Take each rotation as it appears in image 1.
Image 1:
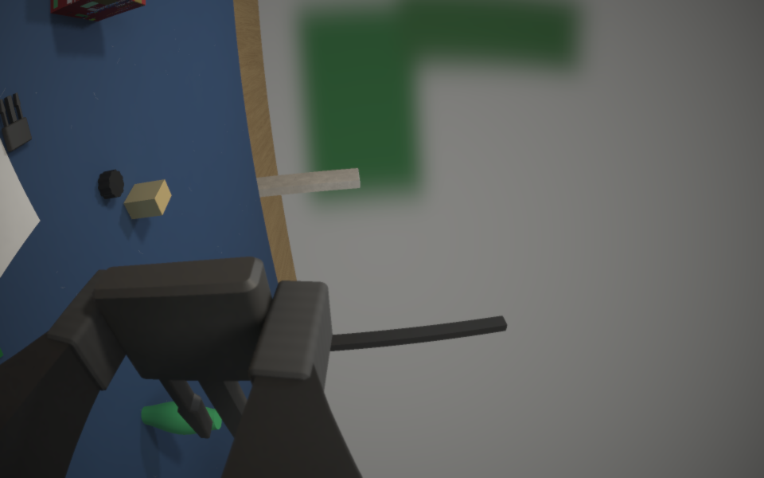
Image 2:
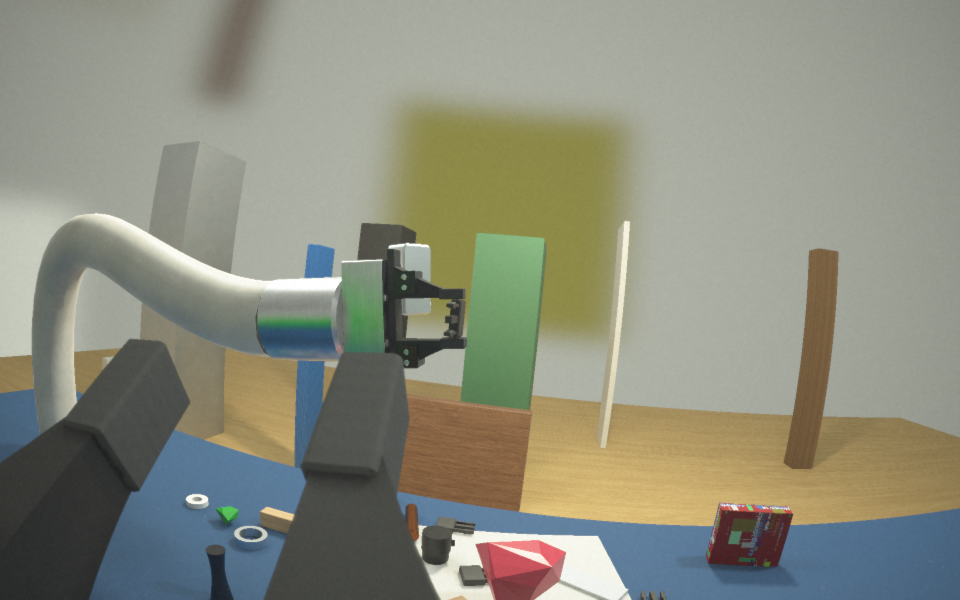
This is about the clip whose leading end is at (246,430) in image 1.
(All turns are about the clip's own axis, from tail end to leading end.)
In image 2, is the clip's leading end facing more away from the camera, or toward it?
toward
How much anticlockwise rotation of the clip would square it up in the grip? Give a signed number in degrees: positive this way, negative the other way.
-7
